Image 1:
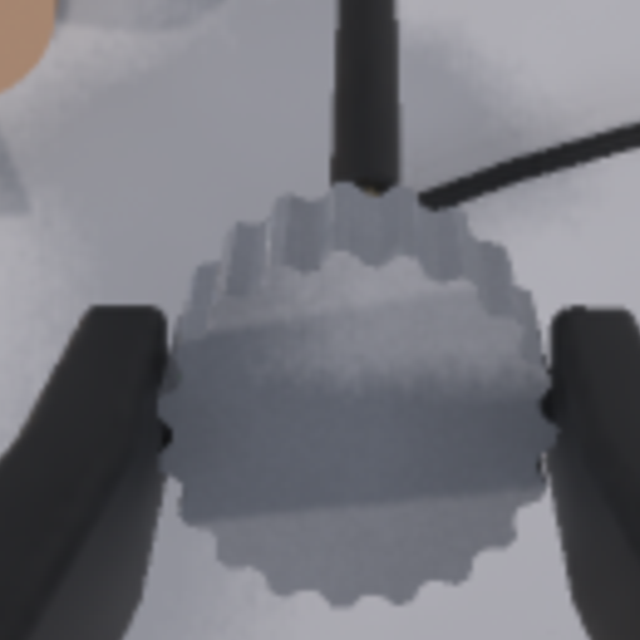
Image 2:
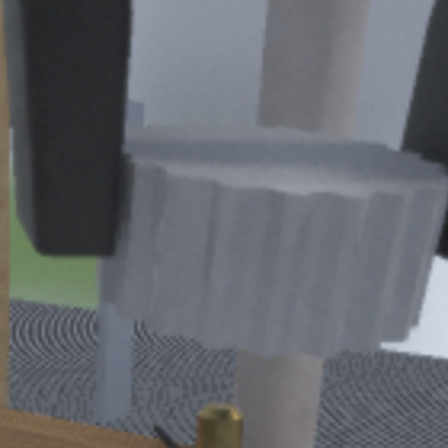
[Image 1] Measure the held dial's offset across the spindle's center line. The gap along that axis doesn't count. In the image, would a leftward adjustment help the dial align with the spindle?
No
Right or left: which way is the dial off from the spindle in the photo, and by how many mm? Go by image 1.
Left, 0.7 mm
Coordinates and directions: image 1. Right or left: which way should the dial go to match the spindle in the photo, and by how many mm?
Right, 0.7 mm
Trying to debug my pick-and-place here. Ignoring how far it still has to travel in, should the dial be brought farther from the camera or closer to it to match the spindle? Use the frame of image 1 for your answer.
Farther
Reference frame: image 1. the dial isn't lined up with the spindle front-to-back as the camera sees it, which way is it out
forward, toward the camera
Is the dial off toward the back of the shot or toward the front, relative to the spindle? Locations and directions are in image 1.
Toward the front
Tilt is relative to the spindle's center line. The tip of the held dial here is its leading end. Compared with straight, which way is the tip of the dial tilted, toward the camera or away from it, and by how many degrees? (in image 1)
Away from the camera, 10°
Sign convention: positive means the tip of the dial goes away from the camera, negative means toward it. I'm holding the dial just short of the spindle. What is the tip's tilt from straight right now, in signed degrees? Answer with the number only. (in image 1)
10
